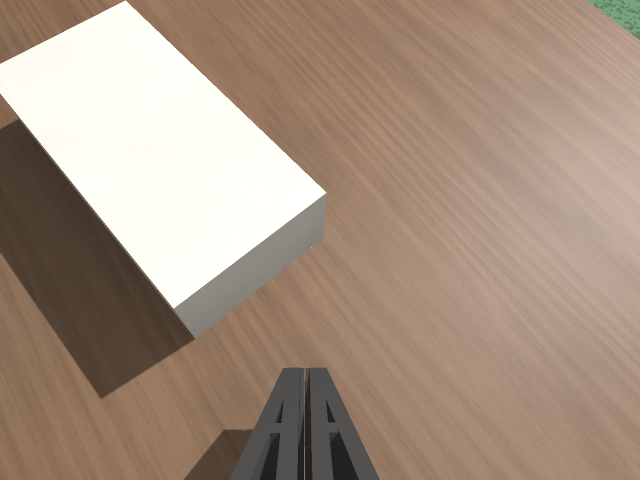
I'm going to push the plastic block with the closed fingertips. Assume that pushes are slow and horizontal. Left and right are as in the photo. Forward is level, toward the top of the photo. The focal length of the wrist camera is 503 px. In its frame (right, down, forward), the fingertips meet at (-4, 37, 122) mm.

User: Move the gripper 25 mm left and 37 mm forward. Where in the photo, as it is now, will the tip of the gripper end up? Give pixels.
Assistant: (214, 254)

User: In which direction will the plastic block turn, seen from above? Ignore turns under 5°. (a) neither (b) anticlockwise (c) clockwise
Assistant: a
